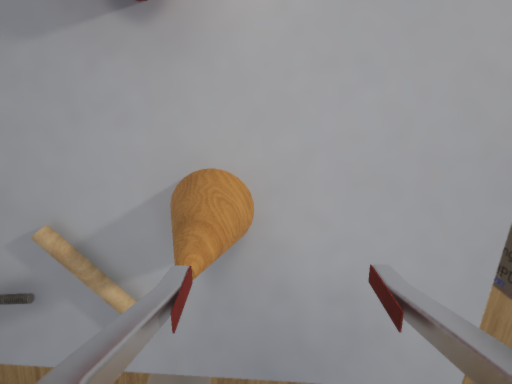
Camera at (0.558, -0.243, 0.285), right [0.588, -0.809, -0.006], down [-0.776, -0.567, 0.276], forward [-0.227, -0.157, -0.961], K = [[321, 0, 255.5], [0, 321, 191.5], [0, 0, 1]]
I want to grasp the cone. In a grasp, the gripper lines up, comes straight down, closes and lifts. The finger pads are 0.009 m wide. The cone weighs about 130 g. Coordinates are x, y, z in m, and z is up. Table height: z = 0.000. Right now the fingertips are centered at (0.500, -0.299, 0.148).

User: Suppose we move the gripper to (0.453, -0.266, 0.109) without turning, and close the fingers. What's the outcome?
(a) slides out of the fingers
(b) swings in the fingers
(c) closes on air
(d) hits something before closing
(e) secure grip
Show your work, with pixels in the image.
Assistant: Open fingertips: (117, 267) and (256, 266)
Their height above the table: 0.109 m
Way in: clear.
The fingers overlap it by 0.008 m from their tips.
Width at the pads: 0.015 m
Once gripped, the pads press on it about 15° from head-on.
Weight: about 130 g
Center of mass: (206, 222), 0.001 m horizontally from the middle of where it's gripped
The pads can hold that.
Answer: e

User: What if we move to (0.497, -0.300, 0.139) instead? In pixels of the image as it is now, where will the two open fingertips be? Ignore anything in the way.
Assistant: (194, 271) and (361, 269)

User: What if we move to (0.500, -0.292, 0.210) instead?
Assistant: (130, 373) and (423, 372)

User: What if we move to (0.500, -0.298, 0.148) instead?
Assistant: (190, 273) and (367, 272)

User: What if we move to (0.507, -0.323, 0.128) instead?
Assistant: (242, 269) and (398, 268)
